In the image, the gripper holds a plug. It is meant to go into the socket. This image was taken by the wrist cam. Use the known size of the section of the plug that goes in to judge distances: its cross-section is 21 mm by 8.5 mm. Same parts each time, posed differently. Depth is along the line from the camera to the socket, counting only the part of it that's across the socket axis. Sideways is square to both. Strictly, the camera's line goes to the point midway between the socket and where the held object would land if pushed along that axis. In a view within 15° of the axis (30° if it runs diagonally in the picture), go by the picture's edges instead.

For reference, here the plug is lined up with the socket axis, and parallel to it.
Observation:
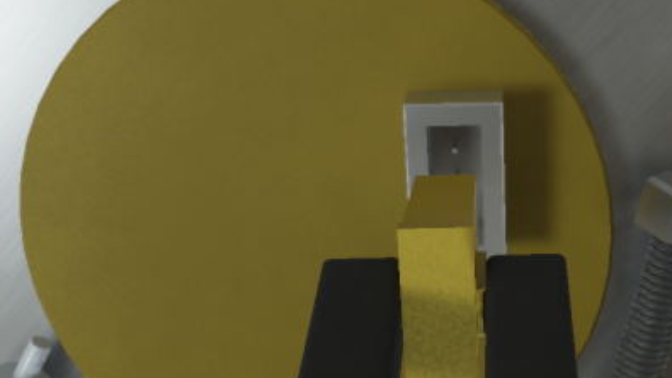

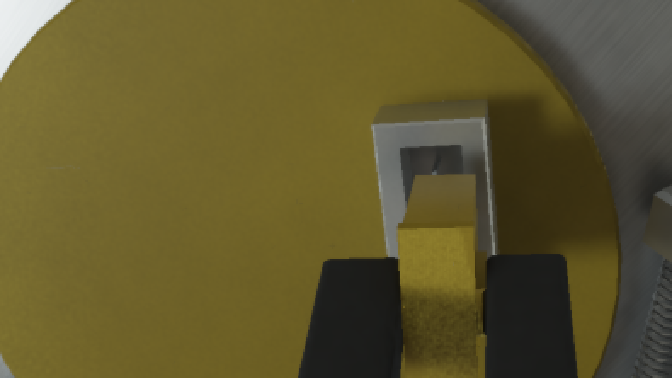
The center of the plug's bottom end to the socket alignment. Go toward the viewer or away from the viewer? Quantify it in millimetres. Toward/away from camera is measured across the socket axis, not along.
1.2 mm toward

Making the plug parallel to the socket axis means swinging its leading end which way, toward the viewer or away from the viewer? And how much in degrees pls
3 degrees toward

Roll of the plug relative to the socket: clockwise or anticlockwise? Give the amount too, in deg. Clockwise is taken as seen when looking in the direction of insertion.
3 degrees clockwise
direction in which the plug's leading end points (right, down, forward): [-0.05, -0.32, 0.94]

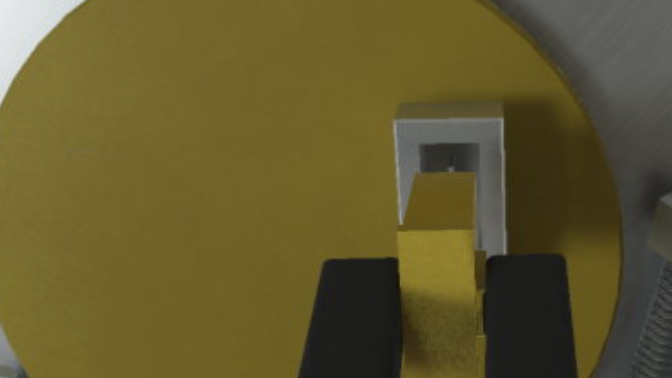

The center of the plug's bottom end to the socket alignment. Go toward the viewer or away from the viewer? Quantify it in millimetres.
0.3 mm toward

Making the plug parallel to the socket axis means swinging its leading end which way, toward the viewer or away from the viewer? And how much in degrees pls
0 degrees

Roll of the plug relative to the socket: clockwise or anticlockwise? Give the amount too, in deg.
0 degrees
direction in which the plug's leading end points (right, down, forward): [-0.05, -0.35, 0.94]

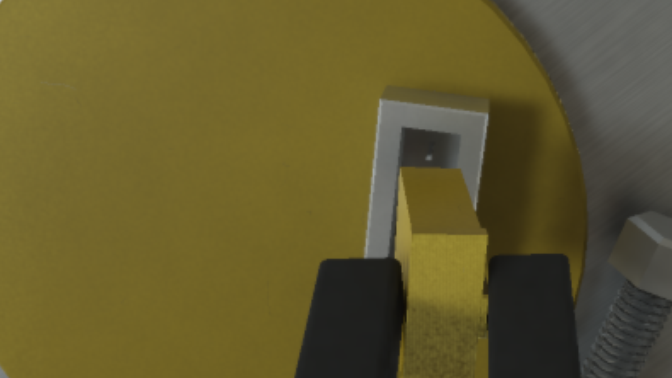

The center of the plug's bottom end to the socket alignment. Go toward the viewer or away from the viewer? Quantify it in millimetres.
1.2 mm toward

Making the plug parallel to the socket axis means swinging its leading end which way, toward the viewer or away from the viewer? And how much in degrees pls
3 degrees away

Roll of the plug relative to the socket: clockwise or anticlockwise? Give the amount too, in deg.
3 degrees anticlockwise
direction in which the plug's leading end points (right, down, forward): [-0.20, -0.39, 0.90]

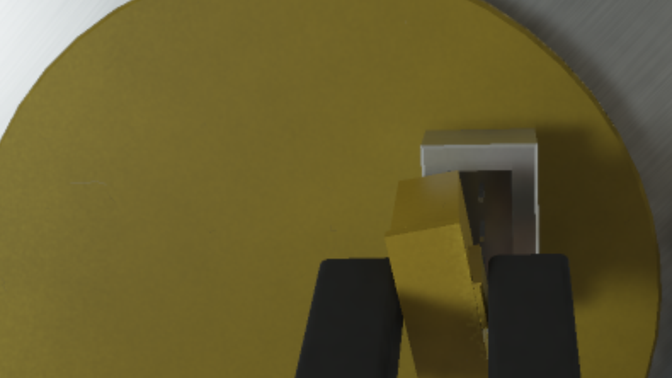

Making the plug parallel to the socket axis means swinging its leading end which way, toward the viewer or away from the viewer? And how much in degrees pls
2 degrees away

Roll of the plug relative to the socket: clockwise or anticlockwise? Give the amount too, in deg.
9 degrees anticlockwise
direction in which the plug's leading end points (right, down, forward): [-0.09, -0.33, 0.94]

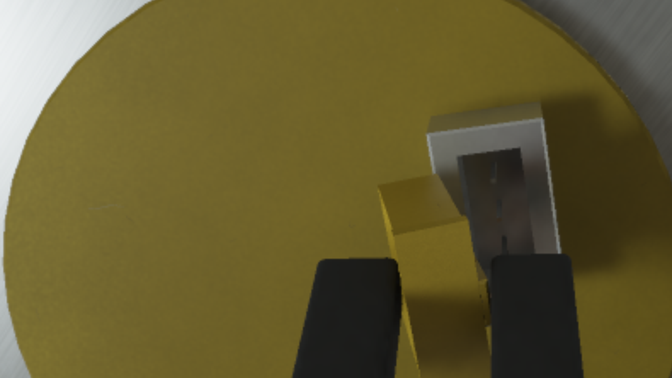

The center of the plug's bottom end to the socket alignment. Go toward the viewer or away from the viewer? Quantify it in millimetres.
4.6 mm toward

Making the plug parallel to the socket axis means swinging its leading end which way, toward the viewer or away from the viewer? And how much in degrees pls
3 degrees toward

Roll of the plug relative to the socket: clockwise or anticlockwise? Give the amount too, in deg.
0 degrees
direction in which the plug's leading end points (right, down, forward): [-0.25, -0.30, 0.92]

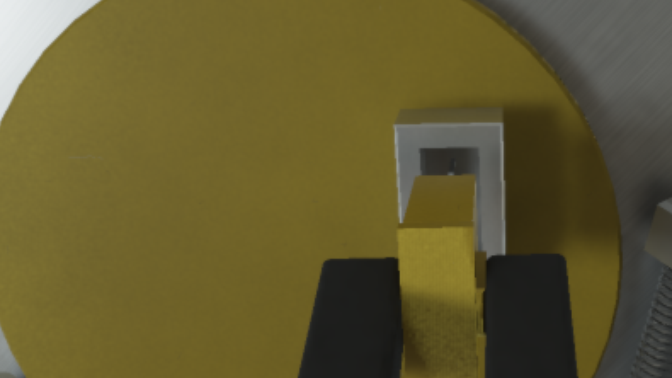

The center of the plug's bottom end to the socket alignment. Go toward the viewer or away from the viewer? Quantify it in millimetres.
0.1 mm toward

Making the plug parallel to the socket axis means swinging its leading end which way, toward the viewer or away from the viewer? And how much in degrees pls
0 degrees

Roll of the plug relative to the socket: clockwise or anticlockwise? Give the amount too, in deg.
0 degrees
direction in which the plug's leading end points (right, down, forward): [-0.05, -0.32, 0.95]

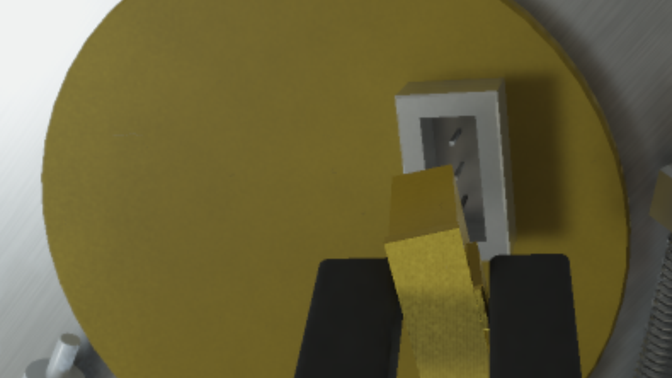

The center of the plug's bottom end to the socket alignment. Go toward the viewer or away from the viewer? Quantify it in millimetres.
0.9 mm toward

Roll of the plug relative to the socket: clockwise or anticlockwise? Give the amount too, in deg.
7 degrees anticlockwise
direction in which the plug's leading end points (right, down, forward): [-0.12, -0.39, 0.91]
